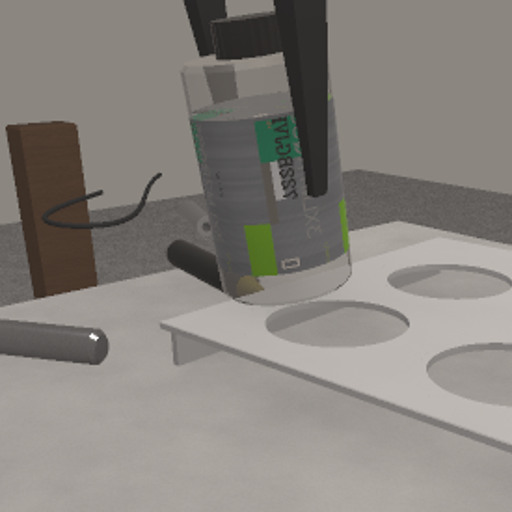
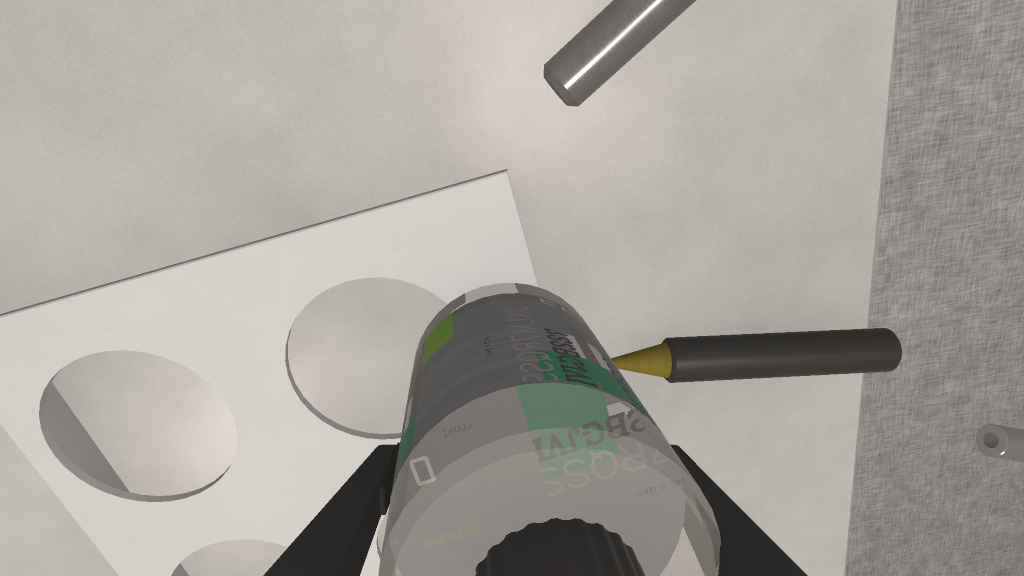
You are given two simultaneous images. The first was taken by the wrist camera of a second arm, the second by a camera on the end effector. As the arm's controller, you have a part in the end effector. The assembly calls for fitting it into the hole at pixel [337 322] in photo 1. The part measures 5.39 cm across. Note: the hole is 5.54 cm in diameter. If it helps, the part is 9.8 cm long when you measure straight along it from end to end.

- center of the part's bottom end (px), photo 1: [287, 282]
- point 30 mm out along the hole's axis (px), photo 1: [337, 243]
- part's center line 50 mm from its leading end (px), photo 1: [269, 158]
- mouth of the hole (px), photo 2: [381, 363]
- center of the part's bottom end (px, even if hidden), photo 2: [506, 369]
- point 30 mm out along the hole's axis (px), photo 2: [367, 424]
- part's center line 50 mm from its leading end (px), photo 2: [527, 462]
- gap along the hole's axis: 6.4 mm
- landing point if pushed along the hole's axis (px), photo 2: [505, 358]
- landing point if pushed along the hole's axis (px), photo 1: [288, 297]
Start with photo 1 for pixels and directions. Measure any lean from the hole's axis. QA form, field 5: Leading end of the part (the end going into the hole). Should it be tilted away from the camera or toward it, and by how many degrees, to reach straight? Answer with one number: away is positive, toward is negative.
-4°
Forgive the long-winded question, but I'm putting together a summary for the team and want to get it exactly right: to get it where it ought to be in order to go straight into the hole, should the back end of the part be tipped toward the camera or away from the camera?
Away
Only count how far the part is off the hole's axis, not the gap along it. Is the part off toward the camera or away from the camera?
away from the camera
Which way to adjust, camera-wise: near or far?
Near.
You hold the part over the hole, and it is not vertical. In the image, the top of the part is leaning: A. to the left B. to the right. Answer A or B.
A
